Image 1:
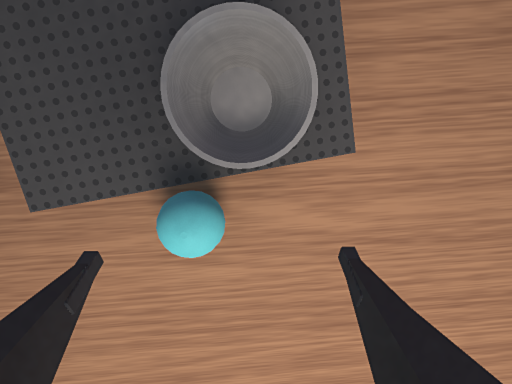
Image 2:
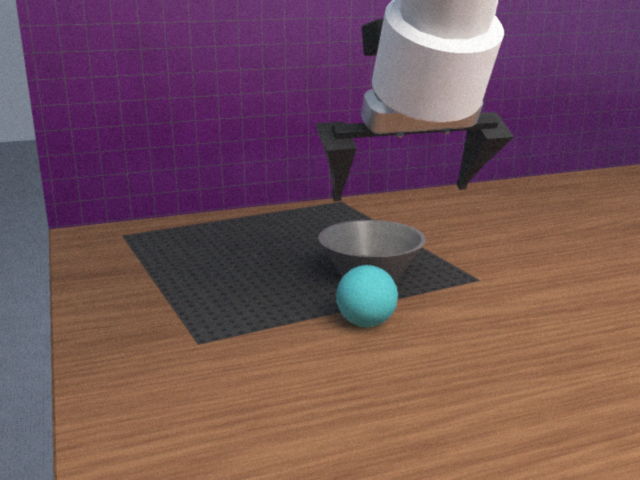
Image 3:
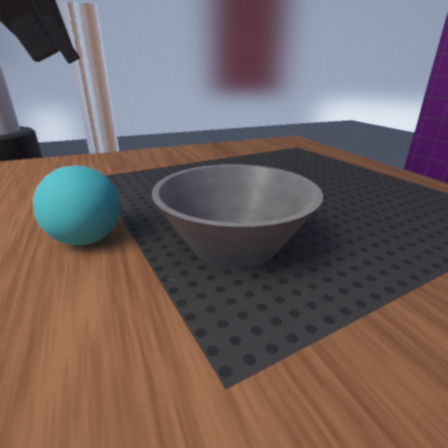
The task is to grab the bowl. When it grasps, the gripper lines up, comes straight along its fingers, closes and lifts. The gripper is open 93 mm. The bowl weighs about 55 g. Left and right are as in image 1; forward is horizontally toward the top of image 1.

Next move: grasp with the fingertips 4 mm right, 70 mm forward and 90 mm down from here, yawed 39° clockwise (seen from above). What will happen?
It's held firmly, and lifts cleanly.

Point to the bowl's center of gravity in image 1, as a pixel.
[240, 96]
